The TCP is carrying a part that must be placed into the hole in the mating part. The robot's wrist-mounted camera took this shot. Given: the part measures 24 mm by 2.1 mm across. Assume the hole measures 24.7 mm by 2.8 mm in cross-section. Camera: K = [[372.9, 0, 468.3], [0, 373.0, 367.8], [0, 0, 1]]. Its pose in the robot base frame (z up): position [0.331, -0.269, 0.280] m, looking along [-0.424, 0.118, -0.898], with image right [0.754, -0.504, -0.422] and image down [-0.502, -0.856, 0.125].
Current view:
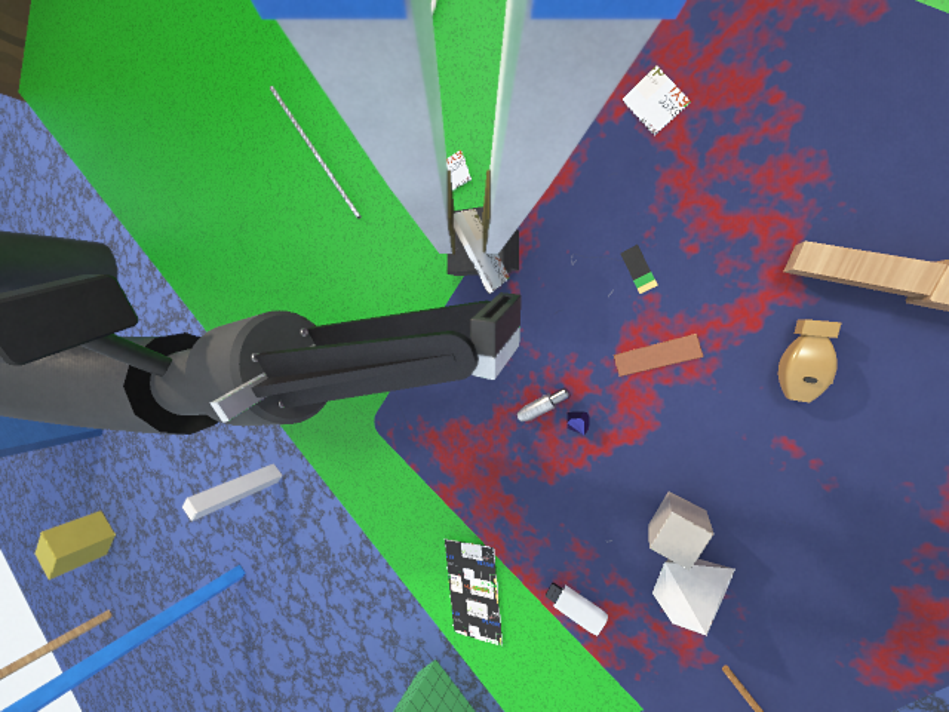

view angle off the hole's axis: 69°
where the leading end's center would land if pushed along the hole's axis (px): (499, 294)
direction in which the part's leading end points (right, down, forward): [0.48, 0.85, 0.23]
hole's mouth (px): (497, 305)

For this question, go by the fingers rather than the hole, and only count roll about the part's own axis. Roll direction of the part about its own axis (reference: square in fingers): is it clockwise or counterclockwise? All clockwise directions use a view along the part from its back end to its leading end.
clockwise
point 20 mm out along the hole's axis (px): (498, 253)
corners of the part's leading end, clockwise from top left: (488, 294), (505, 280), (509, 277), (493, 291)

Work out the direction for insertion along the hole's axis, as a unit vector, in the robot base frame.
[-0.63, -0.69, -0.35]
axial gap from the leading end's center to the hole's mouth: 4 mm

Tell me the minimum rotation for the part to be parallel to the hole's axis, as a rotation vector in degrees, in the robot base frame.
[7, 8, -29]

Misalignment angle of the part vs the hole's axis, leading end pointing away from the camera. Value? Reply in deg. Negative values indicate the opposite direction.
-13

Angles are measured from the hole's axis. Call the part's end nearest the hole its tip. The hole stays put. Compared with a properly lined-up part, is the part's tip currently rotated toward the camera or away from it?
The tip is rotated 13° toward the camera.

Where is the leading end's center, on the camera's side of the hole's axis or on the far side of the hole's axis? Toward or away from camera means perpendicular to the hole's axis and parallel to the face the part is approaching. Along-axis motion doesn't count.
far side

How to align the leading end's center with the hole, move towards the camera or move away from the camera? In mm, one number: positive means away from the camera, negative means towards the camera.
-13

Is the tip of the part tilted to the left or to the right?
The tip is tilted to the right.

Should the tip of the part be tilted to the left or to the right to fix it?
The tip should be tilted to the left.

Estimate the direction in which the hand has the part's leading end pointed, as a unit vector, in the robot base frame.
[-0.16, -0.94, -0.30]
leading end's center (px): (499, 285)
